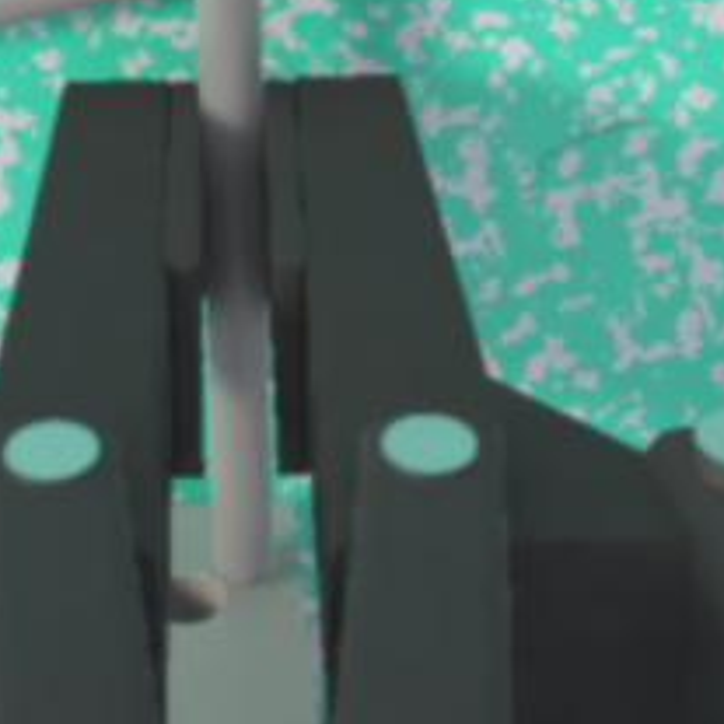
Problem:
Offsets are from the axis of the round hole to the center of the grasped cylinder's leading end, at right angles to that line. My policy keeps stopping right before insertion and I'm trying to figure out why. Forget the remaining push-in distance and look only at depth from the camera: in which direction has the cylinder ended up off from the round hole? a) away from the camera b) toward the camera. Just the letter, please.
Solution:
a
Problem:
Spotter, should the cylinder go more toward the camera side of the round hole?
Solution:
Yes
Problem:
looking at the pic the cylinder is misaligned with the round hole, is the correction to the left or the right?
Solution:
to the left
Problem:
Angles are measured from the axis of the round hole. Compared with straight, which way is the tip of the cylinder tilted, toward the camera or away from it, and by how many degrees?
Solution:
Toward the camera, 5°
